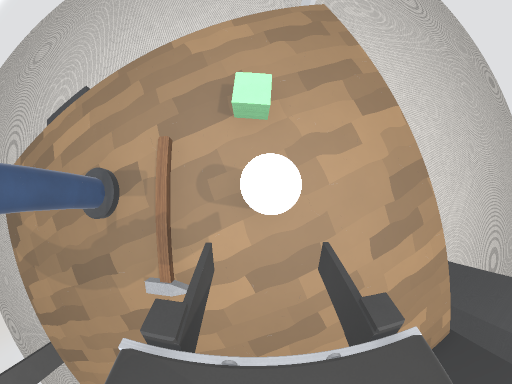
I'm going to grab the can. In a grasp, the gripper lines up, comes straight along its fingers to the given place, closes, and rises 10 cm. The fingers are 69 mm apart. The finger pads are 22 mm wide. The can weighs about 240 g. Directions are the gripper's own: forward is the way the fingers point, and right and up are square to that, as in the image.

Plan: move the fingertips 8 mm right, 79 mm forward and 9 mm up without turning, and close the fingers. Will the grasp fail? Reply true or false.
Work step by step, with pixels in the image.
Open fingertips: (235, 202) and (306, 203)
Their height above the table: 110 mm
Way in: clear.
The fingers overlap it by 26 mm from their tips.
Width at the pads: 50 mm
Once gripped, the pads press on it about 15° from head-on.
Weight: about 240 g
Center of mass: (266, 189)
The pads can hold that.
Answer: false

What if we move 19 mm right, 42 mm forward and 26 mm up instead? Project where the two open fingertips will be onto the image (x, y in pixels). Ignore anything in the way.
(244, 197) and (331, 198)

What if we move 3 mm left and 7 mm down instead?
(210, 265) and (314, 264)
